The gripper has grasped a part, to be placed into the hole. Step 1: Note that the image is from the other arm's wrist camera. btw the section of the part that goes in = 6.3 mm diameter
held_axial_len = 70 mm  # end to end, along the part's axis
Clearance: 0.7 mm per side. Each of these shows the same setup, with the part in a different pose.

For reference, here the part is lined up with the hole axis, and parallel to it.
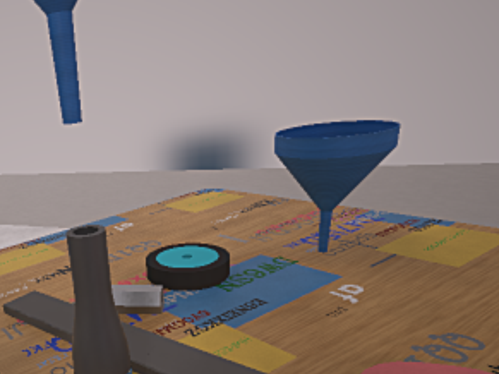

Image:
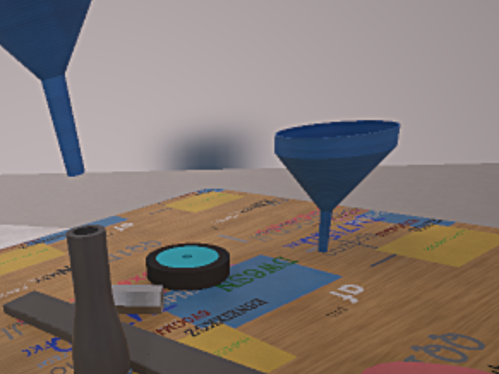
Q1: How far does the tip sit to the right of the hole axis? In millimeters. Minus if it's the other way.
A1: -0.7

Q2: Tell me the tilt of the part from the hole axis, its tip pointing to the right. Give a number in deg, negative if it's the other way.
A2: 7

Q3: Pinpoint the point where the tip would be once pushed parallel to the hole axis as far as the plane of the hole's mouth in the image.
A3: [83, 229]
